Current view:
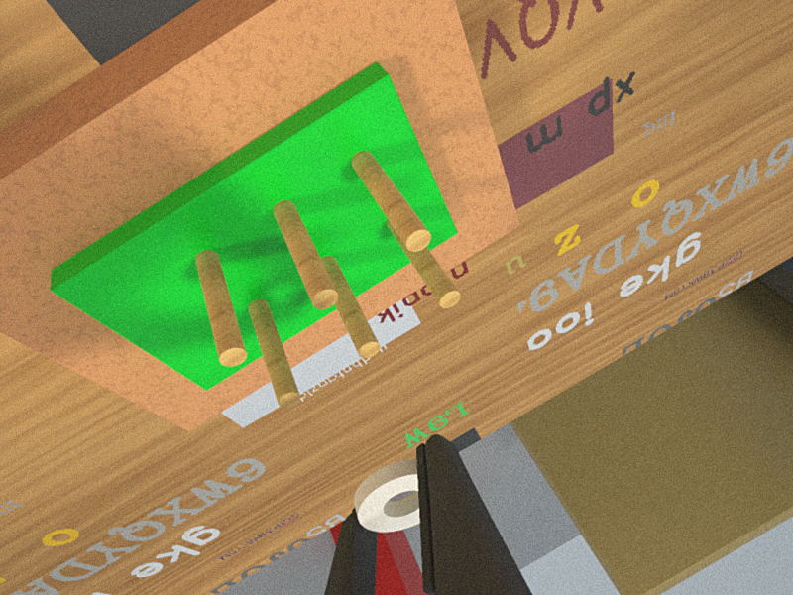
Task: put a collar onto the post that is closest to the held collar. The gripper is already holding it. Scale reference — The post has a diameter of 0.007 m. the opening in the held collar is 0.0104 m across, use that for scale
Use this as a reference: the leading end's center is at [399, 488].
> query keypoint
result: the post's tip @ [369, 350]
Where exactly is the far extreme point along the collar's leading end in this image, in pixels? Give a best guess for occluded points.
[409, 509]

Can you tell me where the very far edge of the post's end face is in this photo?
[372, 356]

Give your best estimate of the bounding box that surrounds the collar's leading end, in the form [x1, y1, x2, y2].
[354, 458, 442, 516]

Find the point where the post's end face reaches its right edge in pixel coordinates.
[379, 345]

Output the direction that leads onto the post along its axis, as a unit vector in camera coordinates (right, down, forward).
[-0.39, -0.66, 0.64]

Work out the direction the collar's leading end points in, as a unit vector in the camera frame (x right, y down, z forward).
[-0.28, -0.59, 0.76]

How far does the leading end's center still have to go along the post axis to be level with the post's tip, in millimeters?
42.9 mm

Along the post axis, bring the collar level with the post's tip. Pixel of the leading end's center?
[342, 359]

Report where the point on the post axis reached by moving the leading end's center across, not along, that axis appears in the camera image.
[430, 474]

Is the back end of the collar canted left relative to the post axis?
yes

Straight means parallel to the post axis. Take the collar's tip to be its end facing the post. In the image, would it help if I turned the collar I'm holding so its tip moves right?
No

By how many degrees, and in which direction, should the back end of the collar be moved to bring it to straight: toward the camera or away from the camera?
8.7°, away from the camera

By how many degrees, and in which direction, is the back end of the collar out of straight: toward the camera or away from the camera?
8.7°, toward the camera

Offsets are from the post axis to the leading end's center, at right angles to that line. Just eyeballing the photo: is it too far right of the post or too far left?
It's too far left.
